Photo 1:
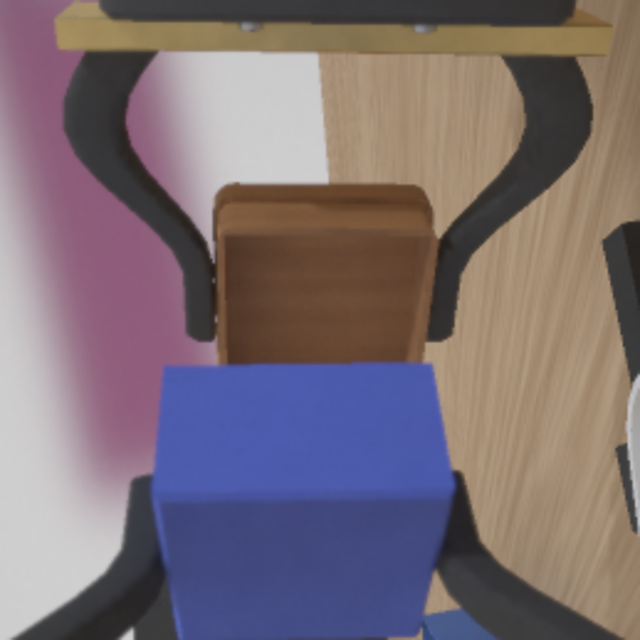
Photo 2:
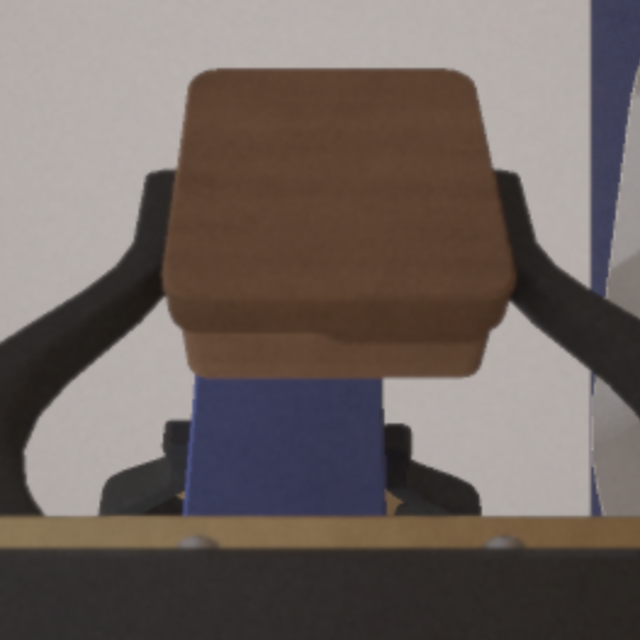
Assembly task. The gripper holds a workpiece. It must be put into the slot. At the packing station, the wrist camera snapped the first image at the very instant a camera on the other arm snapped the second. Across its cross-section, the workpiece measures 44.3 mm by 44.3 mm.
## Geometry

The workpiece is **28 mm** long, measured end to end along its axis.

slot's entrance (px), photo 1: (323, 327)
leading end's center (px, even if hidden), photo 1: (296, 447)
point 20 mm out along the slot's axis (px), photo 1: (329, 371)
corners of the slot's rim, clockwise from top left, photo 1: (223, 234), (432, 235), (410, 408), (228, 409)
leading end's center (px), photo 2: (287, 431)
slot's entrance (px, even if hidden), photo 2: (331, 259)
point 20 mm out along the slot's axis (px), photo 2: (329, 321)
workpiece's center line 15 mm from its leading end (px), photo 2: (287, 447)
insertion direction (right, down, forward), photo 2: [0.00, -0.69, -0.72]
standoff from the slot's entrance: 56 mm
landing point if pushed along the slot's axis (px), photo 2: (283, 283)
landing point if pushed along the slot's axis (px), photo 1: (287, 307)
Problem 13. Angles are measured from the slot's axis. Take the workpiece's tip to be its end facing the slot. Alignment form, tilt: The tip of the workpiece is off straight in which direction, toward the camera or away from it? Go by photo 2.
The tip is off straight by 13.4° toward the camera.
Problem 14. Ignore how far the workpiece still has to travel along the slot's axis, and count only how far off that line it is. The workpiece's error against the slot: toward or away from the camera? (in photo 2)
Toward
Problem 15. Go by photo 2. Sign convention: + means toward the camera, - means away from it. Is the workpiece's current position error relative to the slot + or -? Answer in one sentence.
The error is +.
